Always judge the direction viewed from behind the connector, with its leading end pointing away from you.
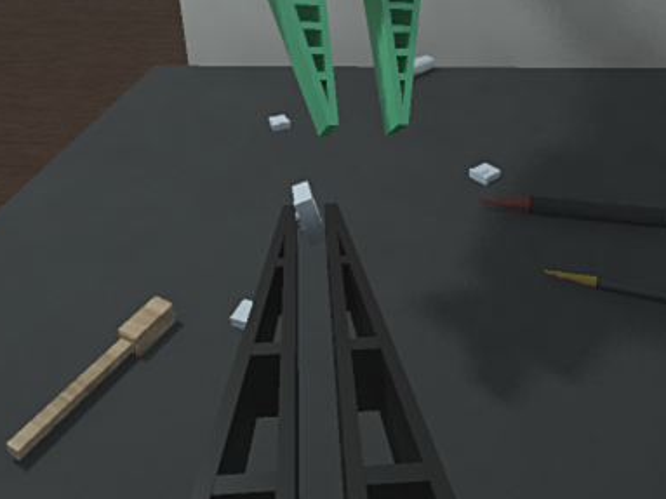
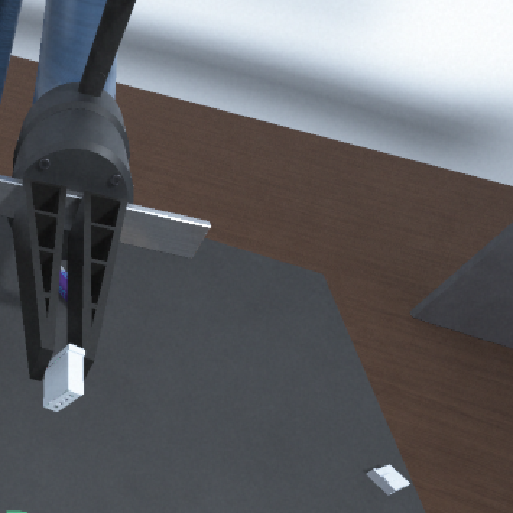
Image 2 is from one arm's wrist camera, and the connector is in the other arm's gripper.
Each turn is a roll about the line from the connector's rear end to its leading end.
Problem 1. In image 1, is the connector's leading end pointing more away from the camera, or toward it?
Away
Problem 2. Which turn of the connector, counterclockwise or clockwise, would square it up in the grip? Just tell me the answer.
Clockwise
